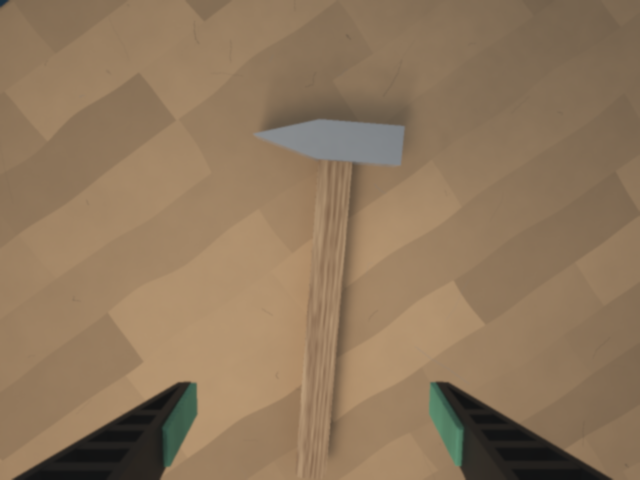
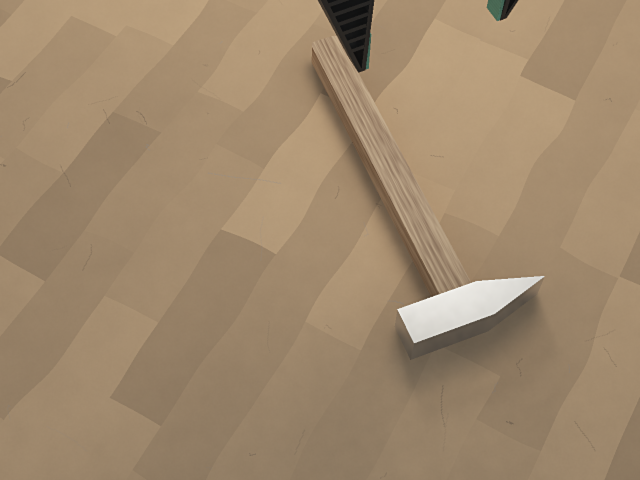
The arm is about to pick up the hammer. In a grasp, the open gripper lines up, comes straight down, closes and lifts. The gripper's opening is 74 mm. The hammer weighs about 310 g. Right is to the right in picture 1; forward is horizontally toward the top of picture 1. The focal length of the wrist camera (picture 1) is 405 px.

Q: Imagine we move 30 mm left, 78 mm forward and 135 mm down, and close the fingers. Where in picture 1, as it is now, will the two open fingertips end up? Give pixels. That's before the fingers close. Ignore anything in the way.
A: [206, 170] and [325, 170]

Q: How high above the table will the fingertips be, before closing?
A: 6 mm

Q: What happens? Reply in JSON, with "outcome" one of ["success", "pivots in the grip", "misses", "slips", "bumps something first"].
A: {"outcome": "bumps something first"}

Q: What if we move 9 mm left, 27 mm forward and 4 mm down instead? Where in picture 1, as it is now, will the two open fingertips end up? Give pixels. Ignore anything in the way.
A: [171, 312] and [401, 313]

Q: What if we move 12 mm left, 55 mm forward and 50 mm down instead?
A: [197, 215] and [371, 216]

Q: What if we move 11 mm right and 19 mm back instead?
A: [233, 452] and [460, 451]

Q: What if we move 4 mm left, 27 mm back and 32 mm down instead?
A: [212, 421] and [394, 420]
